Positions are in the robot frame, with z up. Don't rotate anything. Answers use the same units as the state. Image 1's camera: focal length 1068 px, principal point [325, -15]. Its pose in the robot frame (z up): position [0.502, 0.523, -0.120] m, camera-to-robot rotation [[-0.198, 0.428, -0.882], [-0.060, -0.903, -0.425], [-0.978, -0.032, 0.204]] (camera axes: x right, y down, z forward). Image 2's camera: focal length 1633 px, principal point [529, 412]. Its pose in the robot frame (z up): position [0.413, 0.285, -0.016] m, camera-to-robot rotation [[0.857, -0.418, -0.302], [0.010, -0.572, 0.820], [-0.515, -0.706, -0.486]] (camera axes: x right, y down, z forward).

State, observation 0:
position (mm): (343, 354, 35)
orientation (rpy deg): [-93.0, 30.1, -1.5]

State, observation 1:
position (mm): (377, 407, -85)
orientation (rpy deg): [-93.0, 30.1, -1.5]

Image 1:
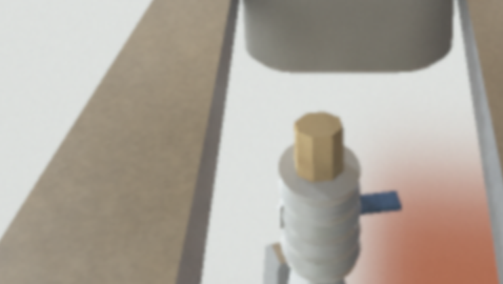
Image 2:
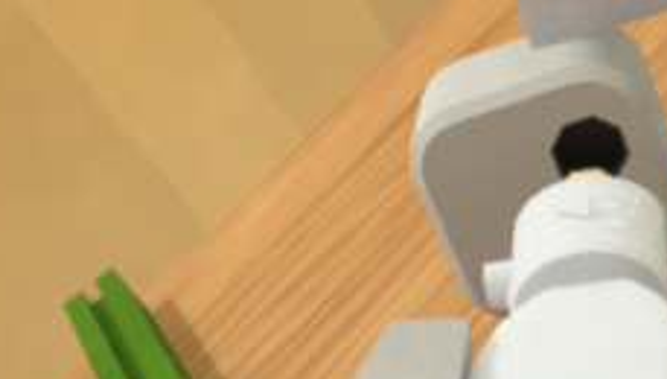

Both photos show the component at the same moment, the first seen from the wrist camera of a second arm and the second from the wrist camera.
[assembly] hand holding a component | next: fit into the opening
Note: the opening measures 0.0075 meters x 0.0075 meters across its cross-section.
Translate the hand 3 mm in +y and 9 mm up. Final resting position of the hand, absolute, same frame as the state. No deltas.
(377, 410, -76)

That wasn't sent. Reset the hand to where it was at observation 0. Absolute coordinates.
(343, 354, 35)

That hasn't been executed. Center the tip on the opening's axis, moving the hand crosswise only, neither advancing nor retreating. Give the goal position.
(377, 407, -85)
